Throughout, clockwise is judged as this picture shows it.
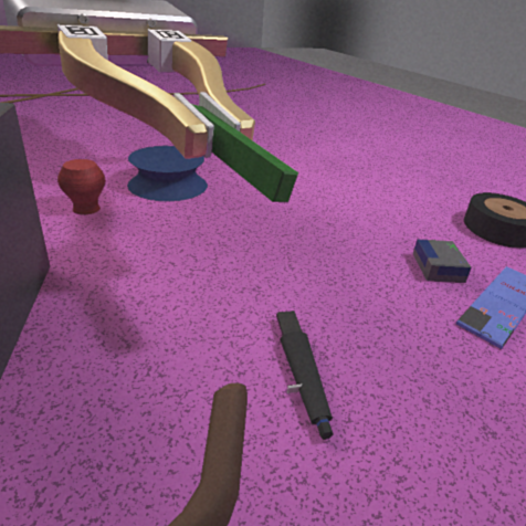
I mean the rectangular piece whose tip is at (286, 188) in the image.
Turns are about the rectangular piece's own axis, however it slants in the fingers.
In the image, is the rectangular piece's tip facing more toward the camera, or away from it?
toward

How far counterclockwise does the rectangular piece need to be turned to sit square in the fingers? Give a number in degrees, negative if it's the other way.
+13.8
